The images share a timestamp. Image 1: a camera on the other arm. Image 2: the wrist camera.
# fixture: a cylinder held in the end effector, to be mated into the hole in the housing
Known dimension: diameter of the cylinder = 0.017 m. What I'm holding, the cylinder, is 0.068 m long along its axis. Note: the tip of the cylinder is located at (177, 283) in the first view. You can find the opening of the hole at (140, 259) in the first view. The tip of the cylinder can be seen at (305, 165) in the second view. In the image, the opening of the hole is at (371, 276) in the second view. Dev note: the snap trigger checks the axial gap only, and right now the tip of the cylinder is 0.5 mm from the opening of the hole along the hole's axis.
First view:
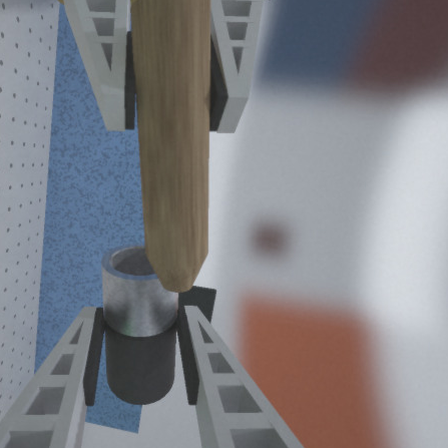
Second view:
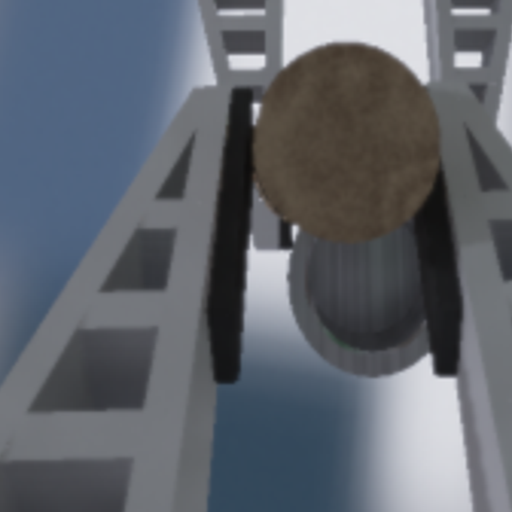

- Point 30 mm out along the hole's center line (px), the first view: (140, 170)
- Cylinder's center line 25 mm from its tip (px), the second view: (315, 158)
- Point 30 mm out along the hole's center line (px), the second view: (388, 295)
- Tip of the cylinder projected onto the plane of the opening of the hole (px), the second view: (305, 166)
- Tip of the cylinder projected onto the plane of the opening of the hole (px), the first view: (177, 285)
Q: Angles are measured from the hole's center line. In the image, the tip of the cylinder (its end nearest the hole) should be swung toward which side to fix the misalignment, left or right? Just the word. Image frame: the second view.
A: right
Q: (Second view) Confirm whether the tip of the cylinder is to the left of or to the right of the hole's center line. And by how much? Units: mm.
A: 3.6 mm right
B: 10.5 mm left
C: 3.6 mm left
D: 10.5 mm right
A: B
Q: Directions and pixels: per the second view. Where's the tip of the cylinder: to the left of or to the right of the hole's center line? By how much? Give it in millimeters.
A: 10.5 mm left
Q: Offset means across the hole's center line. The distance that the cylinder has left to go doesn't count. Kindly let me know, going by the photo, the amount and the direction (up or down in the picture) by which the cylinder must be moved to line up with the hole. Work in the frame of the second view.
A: Down, 15.6 mm
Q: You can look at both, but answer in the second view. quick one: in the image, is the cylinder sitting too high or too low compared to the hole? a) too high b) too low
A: a
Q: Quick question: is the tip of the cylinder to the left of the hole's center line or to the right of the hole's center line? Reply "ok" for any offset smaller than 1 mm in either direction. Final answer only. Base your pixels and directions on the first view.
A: Right
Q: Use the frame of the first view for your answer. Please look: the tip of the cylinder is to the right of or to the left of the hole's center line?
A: Right
